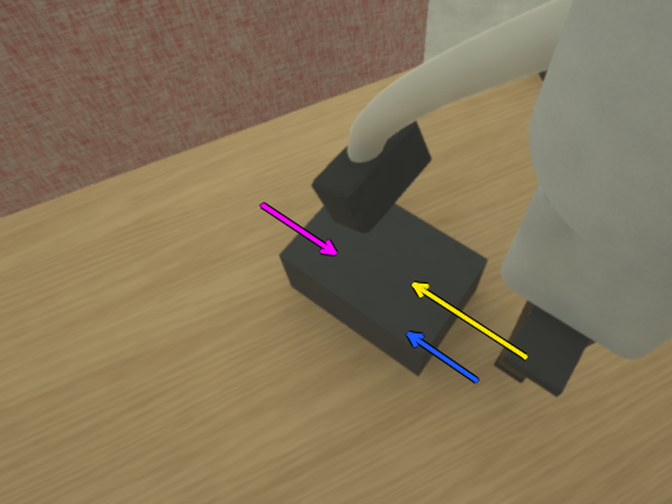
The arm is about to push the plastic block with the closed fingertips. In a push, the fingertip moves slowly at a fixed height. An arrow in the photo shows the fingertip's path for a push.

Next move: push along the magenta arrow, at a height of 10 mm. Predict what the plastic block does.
It slides along with almost no turn.

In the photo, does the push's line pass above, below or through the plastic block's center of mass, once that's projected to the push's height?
Through it

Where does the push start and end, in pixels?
From [262, 205] to [334, 252]
